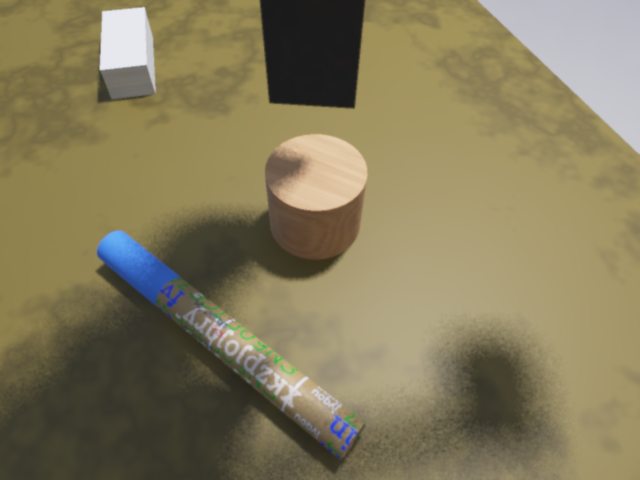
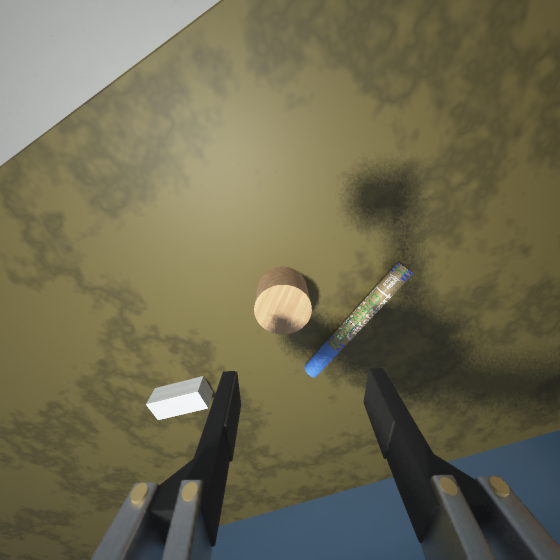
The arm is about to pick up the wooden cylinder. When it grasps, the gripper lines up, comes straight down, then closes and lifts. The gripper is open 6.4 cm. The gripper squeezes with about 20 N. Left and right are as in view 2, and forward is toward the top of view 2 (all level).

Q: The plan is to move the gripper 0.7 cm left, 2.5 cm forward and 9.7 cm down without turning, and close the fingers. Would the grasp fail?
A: Yes

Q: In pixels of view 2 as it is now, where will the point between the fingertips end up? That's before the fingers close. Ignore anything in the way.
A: [285, 269]

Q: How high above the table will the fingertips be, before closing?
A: 1.8 cm

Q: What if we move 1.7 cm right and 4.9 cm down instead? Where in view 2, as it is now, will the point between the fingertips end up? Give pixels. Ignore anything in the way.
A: [320, 329]

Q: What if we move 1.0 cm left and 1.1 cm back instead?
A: [282, 402]

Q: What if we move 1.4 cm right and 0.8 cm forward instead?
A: [332, 374]

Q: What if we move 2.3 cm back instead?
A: [300, 418]
